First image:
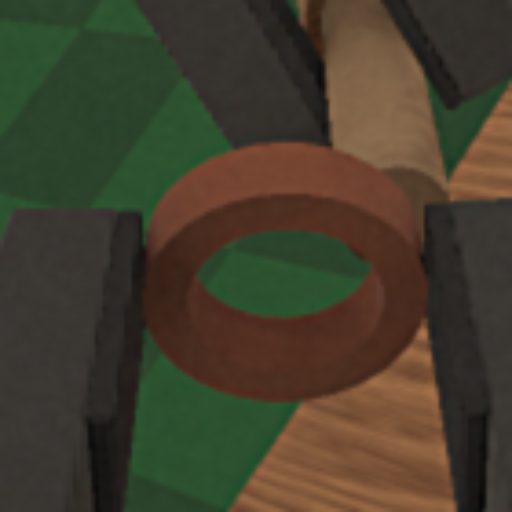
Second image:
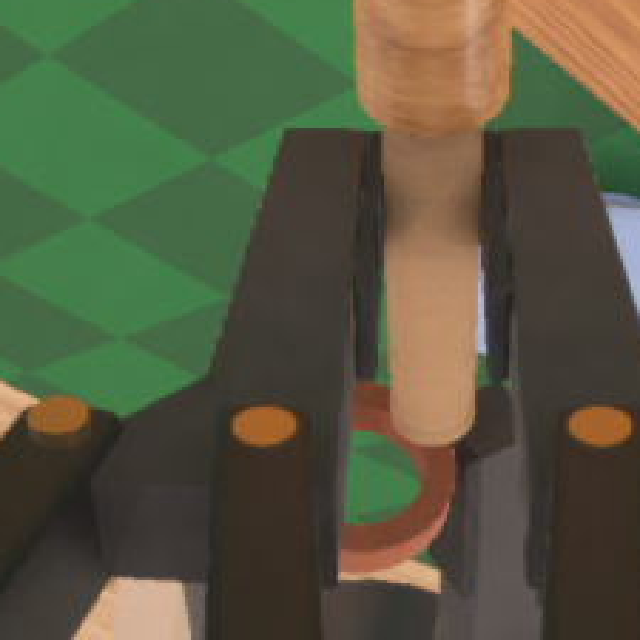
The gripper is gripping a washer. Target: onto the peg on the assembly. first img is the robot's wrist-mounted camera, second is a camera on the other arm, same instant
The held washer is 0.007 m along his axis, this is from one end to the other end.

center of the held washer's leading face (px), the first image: (283, 248)
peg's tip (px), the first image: (395, 218)
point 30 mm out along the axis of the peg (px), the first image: (423, 403)
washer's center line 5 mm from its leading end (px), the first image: (284, 288)
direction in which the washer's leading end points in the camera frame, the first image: [-0.02, -0.46, 0.89]
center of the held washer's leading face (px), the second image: (358, 463)
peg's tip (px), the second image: (432, 413)
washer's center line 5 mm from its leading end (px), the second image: (355, 480)
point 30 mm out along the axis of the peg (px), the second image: (432, 550)
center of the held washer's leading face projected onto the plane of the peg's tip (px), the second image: (357, 442)
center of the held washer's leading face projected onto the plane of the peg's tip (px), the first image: (282, 226)

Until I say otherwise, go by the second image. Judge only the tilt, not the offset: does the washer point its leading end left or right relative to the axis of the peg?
right

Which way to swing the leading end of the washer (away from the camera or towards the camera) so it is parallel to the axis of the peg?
away

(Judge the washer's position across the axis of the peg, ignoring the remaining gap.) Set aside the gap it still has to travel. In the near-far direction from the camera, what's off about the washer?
It's too near the camera.

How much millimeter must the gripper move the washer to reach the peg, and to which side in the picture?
9 mm to the right

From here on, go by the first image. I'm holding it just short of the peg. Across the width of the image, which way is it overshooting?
To the left.

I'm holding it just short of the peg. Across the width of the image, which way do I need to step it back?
To the right.
